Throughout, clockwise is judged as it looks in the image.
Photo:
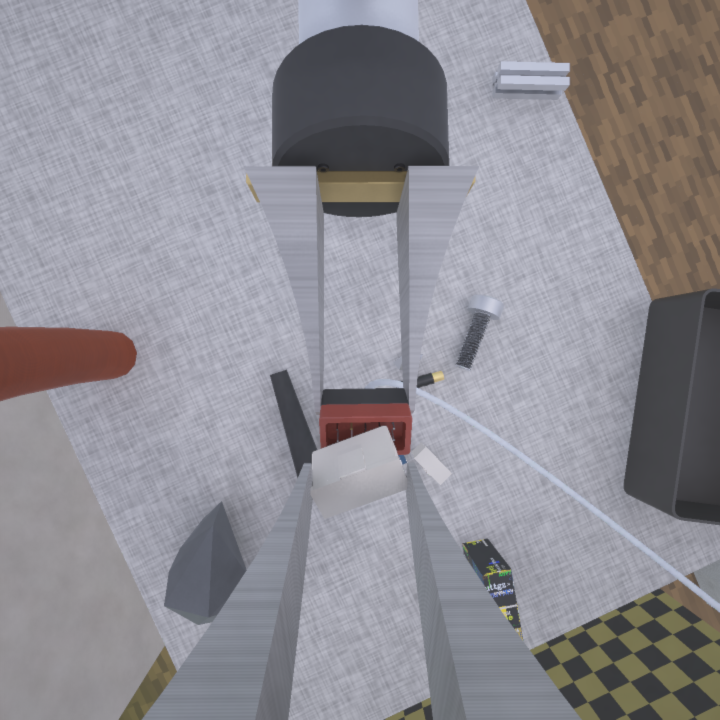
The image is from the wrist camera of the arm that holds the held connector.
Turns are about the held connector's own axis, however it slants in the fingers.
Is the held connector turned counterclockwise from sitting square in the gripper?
Yes
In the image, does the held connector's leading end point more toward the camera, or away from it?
Away
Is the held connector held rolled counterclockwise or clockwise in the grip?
Counterclockwise
